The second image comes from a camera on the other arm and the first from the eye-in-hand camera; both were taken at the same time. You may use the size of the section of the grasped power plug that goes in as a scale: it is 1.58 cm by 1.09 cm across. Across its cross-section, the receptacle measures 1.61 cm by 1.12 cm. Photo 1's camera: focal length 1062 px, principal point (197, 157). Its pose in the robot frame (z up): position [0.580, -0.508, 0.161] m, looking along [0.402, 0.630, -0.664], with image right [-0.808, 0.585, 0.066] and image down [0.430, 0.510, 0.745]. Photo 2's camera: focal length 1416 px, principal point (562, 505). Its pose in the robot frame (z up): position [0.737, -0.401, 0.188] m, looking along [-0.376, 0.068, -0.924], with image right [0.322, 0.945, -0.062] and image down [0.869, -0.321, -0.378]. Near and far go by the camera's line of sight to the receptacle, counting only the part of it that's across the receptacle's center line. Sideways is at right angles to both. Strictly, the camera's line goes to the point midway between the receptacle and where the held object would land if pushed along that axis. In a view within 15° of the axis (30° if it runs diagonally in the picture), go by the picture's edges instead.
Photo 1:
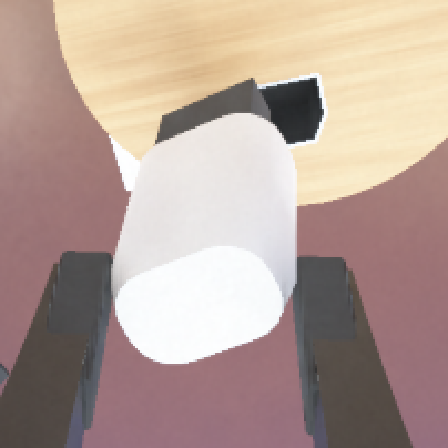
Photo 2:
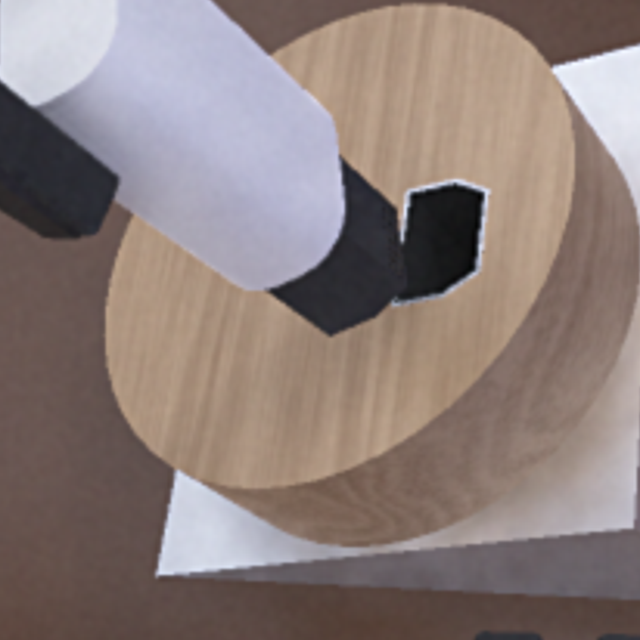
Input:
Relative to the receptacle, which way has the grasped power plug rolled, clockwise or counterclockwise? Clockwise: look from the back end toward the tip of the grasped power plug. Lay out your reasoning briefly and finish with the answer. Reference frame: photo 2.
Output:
Across its tip, its midline runs from (325, 281) to (403, 247)
Matched to the receptacle, that would run from (325, 272) to (403, 256)
So it's rolled about 13° counterclockwise
Answer: counterclockwise

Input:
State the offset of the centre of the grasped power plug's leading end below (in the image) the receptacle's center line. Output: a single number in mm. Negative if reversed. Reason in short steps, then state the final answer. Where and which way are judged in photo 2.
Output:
Tip at (363, 264), receptacle at (441, 239)
Gap along the axis ≈ 8.8 mm
Pushed straight in, it lands at (402, 300)
Its miss has a component of 71.0 px toward the bottom of the picture
Scale that way ≈ 8.14 px/mm
Offset = 71.0 / 8.14 = 8.7 mm
Answer: +8.7

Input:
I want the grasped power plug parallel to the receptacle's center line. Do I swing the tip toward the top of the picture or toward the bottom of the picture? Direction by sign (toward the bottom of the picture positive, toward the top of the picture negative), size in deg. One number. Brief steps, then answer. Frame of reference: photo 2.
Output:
Tip at (363, 264)
30 mm back along its center line: (196, 127)
If it were straight, that would be at (200, 112)
The difference has a component of 12.6 px toward the bottom of the picture
At about 10.01 px/mm, that's 12.6 / 10.01 = 1.3 mm
Its back end leans asin(1.3 / 30) = 2° that way, so its tip points toward the top of the picture
Answer: +2

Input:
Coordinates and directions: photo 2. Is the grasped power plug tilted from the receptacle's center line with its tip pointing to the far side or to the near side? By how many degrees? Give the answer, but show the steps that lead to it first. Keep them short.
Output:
Tip at (363, 264)
30 mm back along its center line: (196, 127)
If it were straight, that would be at (200, 112)
The difference has a component of 7.0 px to the near side
At about 6.18 px/mm, that's 7.0 / 6.18 = 1.1 mm
Its back end leans asin(1.1 / 30) = 2° that way, so its tip points to the far side
Answer: 2° to the far side

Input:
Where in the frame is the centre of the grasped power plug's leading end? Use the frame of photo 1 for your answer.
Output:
(222, 124)

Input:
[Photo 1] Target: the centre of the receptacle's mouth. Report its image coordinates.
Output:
(275, 116)

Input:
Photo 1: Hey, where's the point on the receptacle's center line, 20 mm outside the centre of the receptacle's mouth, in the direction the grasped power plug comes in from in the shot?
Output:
(280, 173)

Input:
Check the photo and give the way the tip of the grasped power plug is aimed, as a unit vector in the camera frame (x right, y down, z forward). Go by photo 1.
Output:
[0.08, -0.46, 0.88]

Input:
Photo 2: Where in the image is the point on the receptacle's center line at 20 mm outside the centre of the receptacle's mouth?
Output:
(351, 145)

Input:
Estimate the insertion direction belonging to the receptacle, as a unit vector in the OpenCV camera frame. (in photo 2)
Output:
[0.43, 0.37, 0.83]

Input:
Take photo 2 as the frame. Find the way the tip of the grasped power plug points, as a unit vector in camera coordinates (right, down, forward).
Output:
[0.44, 0.31, 0.84]

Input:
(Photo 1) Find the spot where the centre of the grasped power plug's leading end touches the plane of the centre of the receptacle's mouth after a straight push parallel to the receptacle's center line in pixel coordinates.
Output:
(222, 102)

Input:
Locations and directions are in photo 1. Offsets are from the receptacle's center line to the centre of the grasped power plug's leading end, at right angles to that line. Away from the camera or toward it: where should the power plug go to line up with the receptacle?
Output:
Away from it

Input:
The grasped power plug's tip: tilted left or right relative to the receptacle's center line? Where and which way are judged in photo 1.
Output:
right
